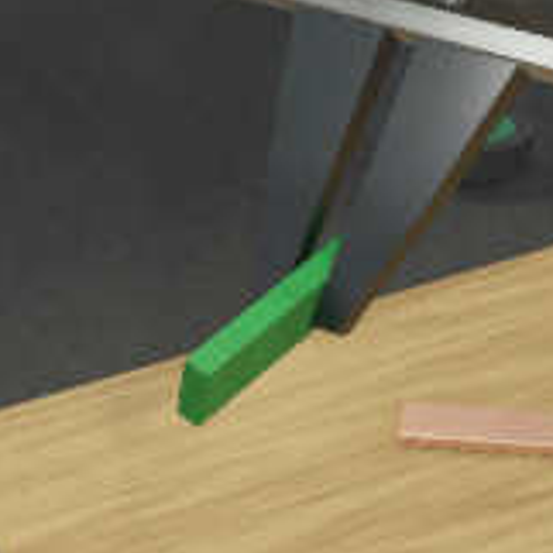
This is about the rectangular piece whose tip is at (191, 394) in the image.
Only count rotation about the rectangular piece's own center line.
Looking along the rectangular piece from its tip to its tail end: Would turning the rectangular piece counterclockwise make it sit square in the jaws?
yes
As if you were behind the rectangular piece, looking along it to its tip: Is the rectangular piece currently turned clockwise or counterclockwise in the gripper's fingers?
counterclockwise
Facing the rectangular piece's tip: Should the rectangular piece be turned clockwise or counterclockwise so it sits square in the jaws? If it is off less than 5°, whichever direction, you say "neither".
counterclockwise
